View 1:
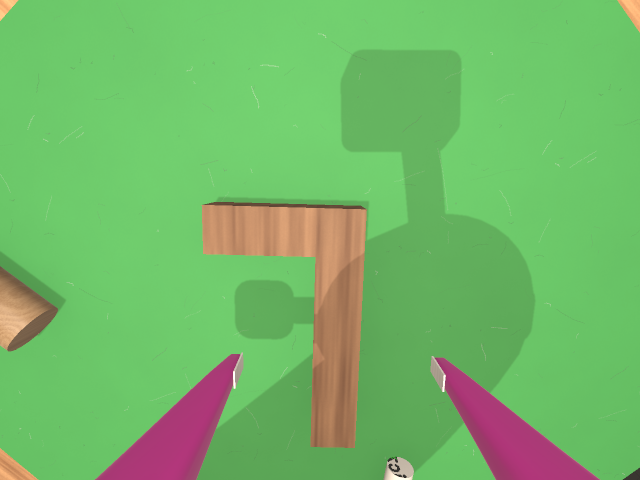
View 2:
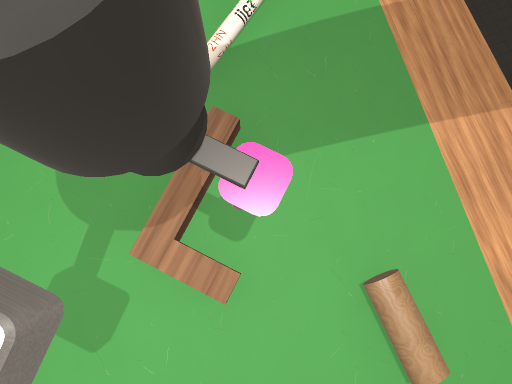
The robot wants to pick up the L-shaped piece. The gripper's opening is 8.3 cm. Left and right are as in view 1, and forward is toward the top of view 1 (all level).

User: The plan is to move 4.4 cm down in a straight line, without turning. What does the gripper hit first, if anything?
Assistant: Nothing
